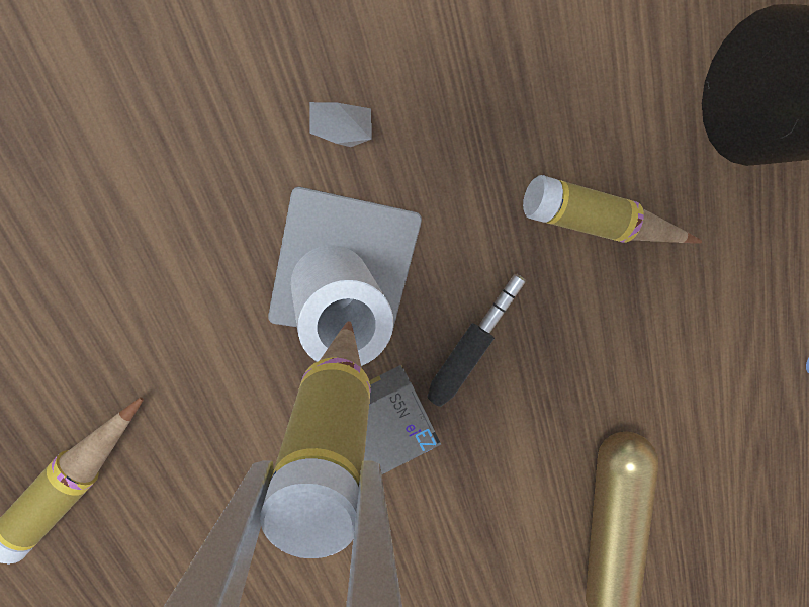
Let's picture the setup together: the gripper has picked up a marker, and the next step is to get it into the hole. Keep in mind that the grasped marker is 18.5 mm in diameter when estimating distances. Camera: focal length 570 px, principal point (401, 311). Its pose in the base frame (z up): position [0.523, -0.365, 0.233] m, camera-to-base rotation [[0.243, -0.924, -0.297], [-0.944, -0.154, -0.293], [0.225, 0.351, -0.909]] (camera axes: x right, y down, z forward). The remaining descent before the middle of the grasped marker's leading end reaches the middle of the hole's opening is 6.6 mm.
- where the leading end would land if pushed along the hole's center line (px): (346, 316)
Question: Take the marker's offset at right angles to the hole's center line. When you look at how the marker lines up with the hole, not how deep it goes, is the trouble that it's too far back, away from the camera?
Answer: No
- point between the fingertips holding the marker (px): (317, 469)
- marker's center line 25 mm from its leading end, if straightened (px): (360, 355)
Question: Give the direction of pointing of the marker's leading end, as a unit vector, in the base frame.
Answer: [0.10, -0.21, -0.97]
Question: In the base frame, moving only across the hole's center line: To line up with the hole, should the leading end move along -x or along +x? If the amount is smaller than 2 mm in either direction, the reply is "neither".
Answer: -x
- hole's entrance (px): (346, 326)
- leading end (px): (348, 323)
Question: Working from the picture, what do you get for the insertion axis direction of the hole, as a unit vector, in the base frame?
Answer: [0.00, 0.00, -1.00]
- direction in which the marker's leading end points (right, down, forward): [0.00, -0.40, 0.92]
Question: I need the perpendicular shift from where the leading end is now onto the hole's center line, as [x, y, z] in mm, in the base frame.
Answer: [-3.6, -1.0, 0.0]
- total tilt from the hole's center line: 13 degrees
